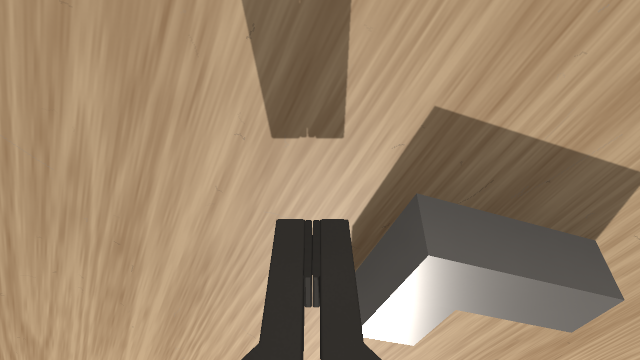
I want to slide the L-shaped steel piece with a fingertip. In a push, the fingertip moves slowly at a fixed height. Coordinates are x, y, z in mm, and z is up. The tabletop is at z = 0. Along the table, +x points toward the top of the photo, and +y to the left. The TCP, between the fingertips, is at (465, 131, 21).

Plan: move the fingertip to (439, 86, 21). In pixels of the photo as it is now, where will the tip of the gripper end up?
(444, 282)

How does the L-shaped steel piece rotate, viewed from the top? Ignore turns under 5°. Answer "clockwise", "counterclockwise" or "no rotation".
no rotation

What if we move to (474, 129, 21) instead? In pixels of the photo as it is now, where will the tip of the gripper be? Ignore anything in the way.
(319, 218)

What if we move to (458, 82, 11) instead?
(459, 223)
